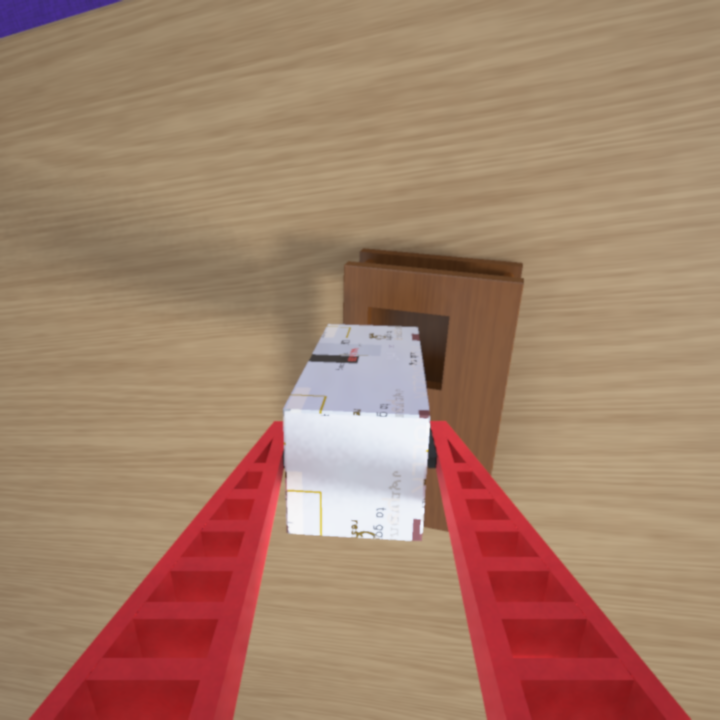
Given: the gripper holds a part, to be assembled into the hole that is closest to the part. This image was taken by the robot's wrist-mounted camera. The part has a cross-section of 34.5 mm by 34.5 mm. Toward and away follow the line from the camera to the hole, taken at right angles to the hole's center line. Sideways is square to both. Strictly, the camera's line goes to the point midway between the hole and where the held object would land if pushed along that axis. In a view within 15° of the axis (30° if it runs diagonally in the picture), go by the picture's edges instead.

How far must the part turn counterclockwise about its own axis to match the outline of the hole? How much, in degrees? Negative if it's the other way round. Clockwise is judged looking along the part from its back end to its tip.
-2
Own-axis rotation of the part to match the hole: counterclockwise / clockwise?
Clockwise
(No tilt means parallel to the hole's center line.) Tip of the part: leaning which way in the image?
Left
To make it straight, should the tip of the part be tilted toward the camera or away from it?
The tip should be tilted 11° toward the camera.
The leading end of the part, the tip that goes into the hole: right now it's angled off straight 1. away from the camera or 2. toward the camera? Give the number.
1
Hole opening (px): (405, 349)
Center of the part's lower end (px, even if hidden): (371, 367)
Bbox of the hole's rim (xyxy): [365, 306, 449, 390]
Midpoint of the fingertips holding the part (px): (359, 427)
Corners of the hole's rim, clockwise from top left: (367, 306), (449, 316), (441, 390), (365, 379)
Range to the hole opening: 23.4 cm
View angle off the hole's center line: 25°
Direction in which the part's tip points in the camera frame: [0.07, -0.31, 0.95]
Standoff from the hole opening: 30.0 mm
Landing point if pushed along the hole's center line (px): (387, 339)
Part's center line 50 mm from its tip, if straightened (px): (333, 434)
